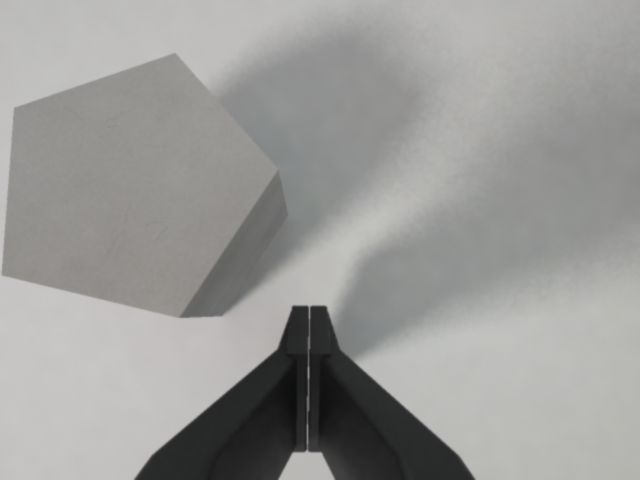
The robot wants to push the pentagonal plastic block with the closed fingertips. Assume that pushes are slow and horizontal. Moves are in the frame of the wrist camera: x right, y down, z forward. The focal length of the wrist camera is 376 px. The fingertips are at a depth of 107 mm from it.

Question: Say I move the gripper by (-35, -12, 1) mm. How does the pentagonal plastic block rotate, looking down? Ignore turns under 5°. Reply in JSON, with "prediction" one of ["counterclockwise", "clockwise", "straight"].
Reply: {"prediction": "clockwise"}
